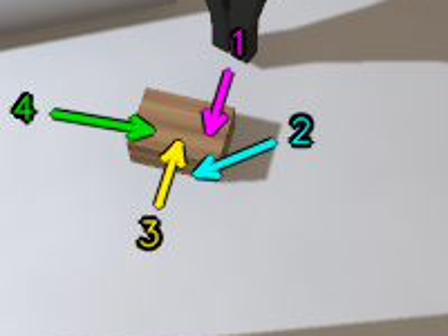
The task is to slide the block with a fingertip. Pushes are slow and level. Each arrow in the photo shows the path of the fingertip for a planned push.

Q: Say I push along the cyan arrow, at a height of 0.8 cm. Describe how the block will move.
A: It slides, and turns clockwise by about 35° (seen from above).
